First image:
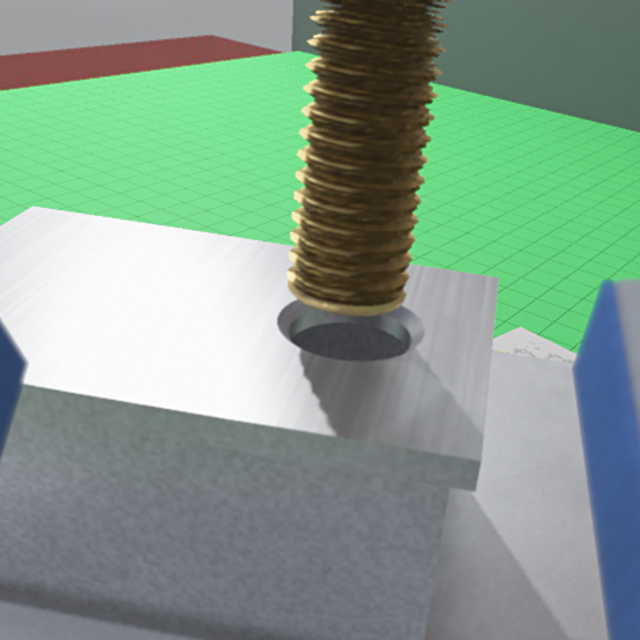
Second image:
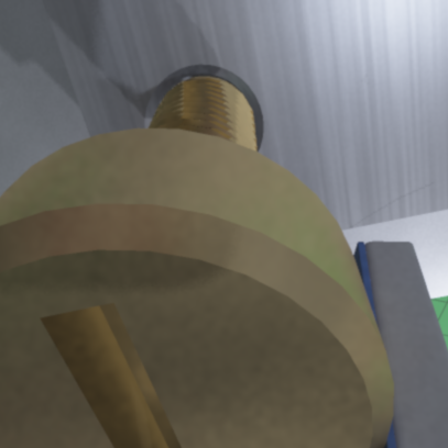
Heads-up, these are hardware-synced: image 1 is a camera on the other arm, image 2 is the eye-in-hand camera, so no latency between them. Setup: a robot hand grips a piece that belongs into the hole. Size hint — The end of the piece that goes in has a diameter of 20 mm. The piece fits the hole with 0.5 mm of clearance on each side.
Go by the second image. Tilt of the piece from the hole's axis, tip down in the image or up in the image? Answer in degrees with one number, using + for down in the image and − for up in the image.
-4.3

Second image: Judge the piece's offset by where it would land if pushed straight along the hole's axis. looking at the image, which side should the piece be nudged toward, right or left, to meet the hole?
left

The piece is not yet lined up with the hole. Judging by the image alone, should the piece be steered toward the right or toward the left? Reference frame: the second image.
Toward the left

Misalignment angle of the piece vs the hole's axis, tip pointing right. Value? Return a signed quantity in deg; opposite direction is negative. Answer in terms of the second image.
1.0

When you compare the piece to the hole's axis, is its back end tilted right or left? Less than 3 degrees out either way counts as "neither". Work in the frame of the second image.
neither

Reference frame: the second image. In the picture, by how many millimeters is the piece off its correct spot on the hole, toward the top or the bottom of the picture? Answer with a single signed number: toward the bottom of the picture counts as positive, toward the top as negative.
-2 mm
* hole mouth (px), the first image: [351, 324]
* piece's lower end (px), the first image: [345, 293]
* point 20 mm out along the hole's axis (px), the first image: [360, 211]
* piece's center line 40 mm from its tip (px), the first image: [378, 34]
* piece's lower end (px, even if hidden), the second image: [206, 126]
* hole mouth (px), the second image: [204, 128]
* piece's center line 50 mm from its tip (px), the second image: [182, 250]
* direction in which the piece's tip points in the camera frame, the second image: [0.00, -0.57, 0.82]
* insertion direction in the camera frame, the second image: [-0.01, -0.50, 0.87]
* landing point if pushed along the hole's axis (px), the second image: [207, 119]
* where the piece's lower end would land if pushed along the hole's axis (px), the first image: [343, 327]
